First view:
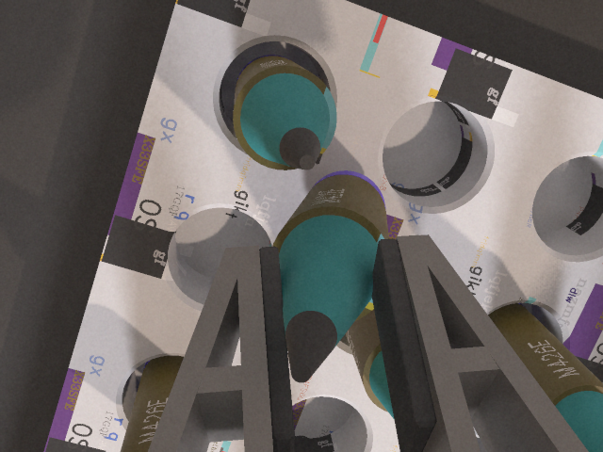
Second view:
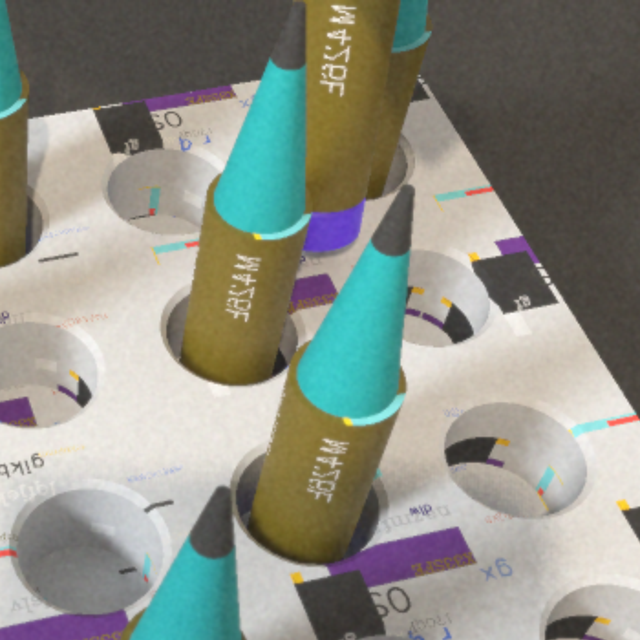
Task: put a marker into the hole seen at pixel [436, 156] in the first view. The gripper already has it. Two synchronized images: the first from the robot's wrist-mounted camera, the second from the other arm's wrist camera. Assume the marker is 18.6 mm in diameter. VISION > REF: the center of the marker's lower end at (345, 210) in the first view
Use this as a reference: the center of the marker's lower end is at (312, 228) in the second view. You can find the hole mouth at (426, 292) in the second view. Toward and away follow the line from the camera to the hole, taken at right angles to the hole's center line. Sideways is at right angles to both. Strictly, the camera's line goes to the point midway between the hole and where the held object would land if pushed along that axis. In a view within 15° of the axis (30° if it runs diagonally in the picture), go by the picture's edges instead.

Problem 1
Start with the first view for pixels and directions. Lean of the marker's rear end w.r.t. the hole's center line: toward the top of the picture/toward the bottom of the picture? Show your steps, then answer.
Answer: Leading end at (345, 210)
50 mm back along its center line: (332, 258)
If it were straight, that would be at (391, 289)
The difference has a component of 29.9 px toward the top of the picture
At about 5.86 px/mm, that's 29.9 / 5.86 = 5.1 mm
Its rear end leans asin(5.1 / 50) = 6° that way, so its leading end points toward the bottom of the picture
Answer: up

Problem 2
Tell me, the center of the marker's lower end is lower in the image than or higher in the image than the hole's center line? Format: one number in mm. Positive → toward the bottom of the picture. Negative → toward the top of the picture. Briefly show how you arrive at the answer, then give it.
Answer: Leading end at (345, 210), hole at (436, 156)
Gap along the axis ≈ 5.0 mm
Pushed straight in, it lands at (342, 204)
Its miss has a component of 46.7 px toward the bottom of the picture
Scale that way ≈ 4.11 px/mm
Offset = 46.7 / 4.11 = 11.4 mm
Answer: 11.4

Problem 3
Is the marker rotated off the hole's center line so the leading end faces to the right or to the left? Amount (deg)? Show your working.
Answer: Leading end at (345, 210)
50 mm back along its center line: (332, 258)
If it were straight, that would be at (391, 289)
The difference has a component of 58.8 px to the left
At about 6.17 px/mm, that's 58.8 / 6.17 = 9.5 mm
Its rear end leans asin(9.5 / 50) = 11° that way, so its leading end points to the right
Answer: right, 11 deg

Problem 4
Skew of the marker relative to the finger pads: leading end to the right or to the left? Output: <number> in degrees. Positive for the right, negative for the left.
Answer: 11

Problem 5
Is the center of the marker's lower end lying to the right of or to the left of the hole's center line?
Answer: left

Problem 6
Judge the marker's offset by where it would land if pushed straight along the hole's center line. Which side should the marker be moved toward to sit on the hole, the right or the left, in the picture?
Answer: right
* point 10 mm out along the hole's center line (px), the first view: (449, 164)
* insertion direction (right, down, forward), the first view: [-0.09, -0.28, 0.96]
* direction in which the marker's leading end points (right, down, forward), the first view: [0.11, -0.18, 0.98]
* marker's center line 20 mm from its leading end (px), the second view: (325, 140)
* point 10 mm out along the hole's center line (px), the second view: (438, 257)
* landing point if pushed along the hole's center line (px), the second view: (308, 246)
